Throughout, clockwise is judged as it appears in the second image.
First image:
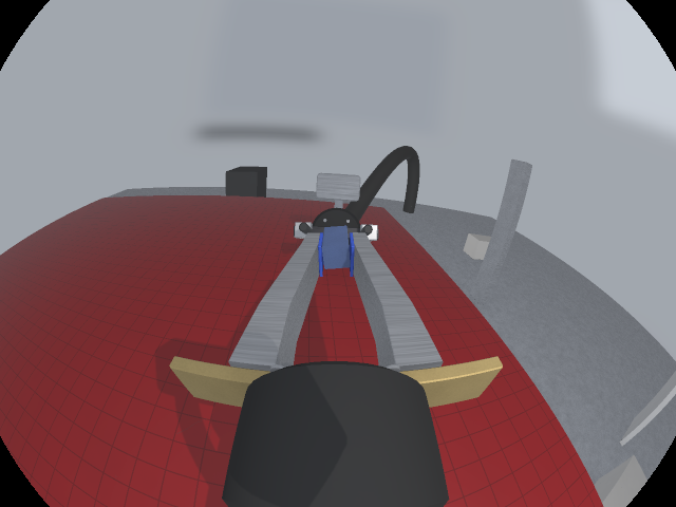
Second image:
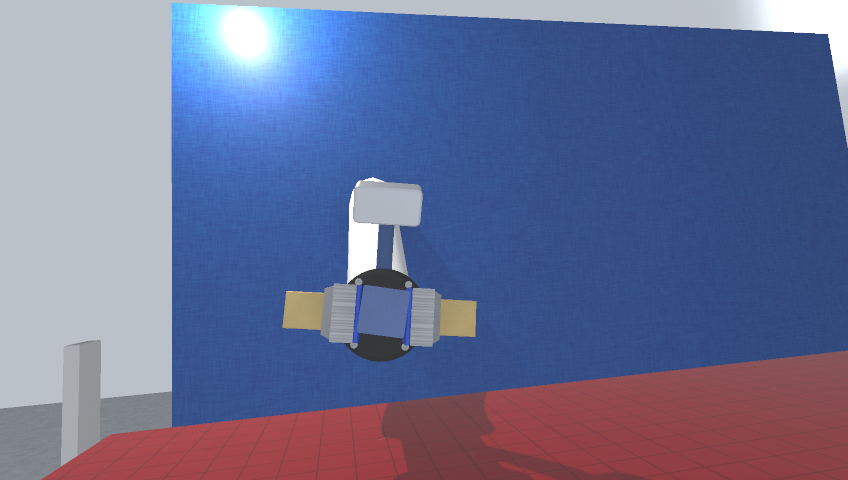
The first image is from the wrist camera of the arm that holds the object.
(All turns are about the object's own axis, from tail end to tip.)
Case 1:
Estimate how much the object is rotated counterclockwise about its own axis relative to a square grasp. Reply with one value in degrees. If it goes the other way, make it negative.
-5
